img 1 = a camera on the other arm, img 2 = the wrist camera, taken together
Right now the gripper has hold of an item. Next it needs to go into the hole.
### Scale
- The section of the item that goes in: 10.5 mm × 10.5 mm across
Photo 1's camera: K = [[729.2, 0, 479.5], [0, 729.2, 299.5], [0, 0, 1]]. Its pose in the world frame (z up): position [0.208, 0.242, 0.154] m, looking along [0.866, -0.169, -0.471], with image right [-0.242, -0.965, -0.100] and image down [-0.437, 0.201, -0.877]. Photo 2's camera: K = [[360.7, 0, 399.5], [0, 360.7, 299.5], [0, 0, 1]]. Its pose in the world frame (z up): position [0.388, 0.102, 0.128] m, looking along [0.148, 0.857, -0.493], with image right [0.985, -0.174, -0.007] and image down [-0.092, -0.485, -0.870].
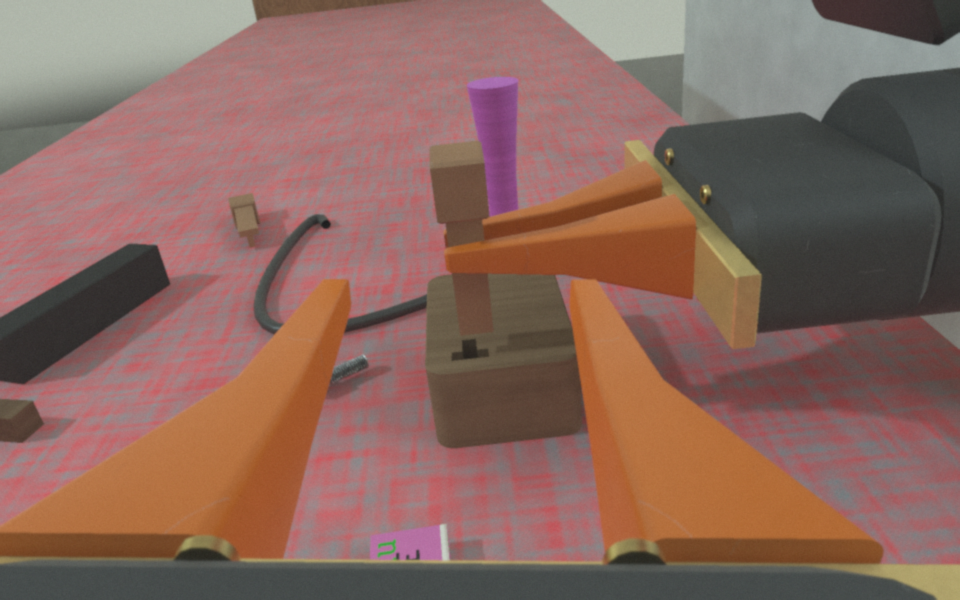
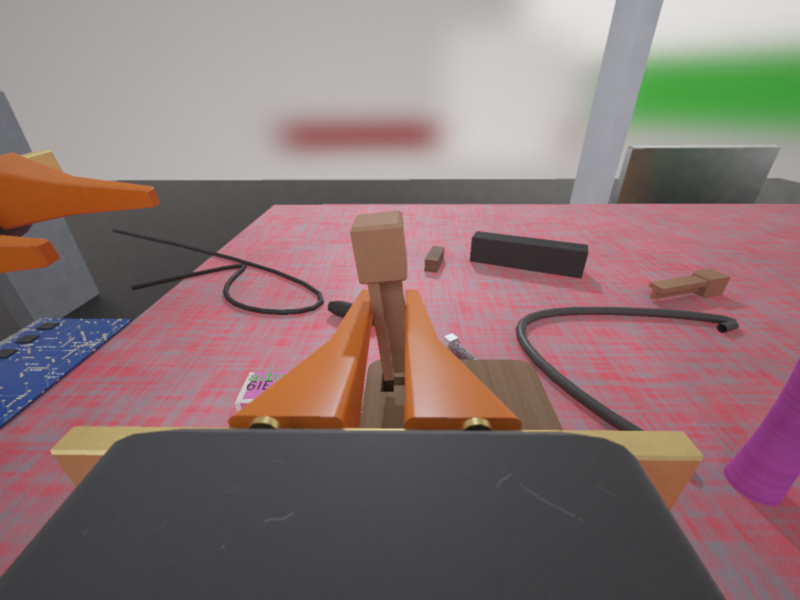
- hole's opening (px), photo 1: [469, 348]
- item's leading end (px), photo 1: [475, 324]
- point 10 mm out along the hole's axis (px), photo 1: [466, 322]
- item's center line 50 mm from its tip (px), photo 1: [459, 179]
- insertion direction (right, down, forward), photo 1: [0.10, 0.88, 0.47]
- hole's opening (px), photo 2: [396, 381]
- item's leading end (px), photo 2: [398, 369]
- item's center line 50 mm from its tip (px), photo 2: [380, 245]
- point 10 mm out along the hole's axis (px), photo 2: [396, 361]
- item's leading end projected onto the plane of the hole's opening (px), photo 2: [398, 386]
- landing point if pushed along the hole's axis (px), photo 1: [478, 346]
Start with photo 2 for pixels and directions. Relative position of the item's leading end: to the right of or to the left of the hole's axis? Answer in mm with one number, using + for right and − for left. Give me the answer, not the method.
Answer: +0.8
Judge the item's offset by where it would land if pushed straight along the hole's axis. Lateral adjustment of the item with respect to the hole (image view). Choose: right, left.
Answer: Left
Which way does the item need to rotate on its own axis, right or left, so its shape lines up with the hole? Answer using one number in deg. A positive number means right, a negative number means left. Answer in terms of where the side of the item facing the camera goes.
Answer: 0
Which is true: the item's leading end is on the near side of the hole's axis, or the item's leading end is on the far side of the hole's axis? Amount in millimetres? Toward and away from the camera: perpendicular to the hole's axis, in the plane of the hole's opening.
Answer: near side, 3.0 mm
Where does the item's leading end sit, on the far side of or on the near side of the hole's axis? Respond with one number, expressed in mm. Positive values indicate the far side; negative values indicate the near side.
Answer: -3.0
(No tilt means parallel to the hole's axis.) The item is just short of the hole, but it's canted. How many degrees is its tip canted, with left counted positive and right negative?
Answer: -6°
